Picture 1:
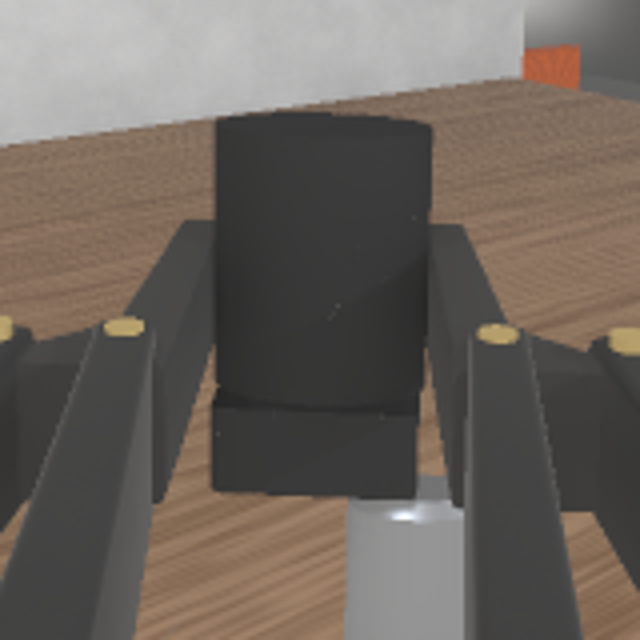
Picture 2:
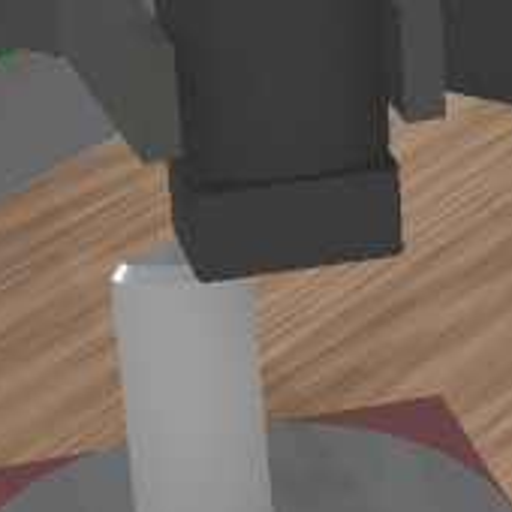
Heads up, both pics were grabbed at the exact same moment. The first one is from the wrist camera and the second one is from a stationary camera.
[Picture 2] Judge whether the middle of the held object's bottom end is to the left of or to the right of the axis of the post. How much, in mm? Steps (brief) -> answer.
Lower end at (286, 241), post at (179, 253)
Gap along the axis ≈ 1.4 mm
Pushed straight on, it lands at (287, 249)
Its miss has a component of 107.9 px to the right
Scale that way ≈ 6.79 px/mm
Offset = 107.9 / 6.79 = 15.9 mm
=> 15.9 mm right

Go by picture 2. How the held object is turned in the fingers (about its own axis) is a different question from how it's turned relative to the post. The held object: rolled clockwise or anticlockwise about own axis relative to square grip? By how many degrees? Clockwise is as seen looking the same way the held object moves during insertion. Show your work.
Across its lower end, its midline runs from (184, 255) to (387, 227)
Square in the fingers, that would run from (185, 257) to (386, 225)
So it's rolled about 3° clockwise
=> 3° clockwise
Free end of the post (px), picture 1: (417, 487)
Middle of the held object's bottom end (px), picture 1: (318, 462)
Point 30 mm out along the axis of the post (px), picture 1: (423, 300)
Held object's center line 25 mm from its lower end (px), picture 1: (320, 310)
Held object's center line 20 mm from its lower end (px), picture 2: (277, 112)
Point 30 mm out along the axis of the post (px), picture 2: (160, 58)
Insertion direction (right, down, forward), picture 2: [0.03, 0.84, 0.55]
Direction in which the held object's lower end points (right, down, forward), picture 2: [0.03, 0.84, 0.55]
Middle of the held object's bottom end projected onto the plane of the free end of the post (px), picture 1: (318, 470)
